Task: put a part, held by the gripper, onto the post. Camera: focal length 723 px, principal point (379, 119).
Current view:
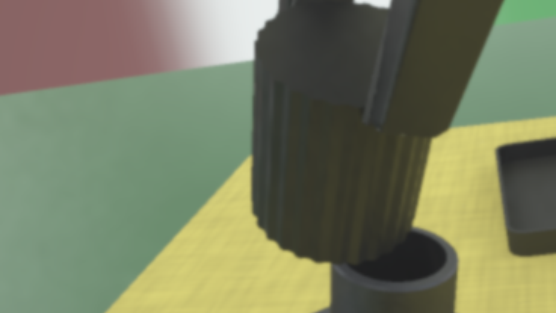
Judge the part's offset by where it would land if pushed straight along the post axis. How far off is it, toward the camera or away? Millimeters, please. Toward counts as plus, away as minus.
-1.8 mm

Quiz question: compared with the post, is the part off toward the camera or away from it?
Away from it

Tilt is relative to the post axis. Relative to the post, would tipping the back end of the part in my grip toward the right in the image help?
No

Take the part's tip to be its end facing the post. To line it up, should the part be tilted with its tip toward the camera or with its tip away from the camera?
Tilt it 18° with its tip toward the camera.

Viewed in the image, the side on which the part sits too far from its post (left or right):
Left

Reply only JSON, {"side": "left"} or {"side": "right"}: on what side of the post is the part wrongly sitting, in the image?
{"side": "left"}
